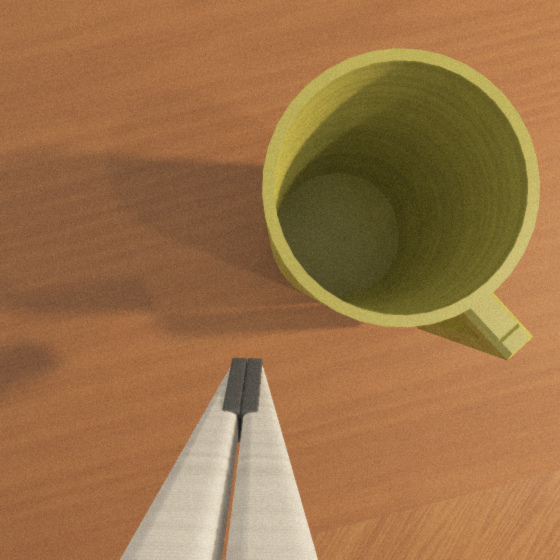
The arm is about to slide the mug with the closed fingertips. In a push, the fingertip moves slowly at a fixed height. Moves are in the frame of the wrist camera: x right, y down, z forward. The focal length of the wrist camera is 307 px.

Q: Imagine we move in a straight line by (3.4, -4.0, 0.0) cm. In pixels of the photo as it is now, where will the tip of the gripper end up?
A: (337, 268)

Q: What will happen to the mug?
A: It slides along with almost no turn.

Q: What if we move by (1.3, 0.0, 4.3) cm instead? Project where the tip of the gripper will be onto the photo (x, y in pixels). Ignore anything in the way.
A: (282, 348)

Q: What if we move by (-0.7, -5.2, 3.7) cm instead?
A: (242, 247)
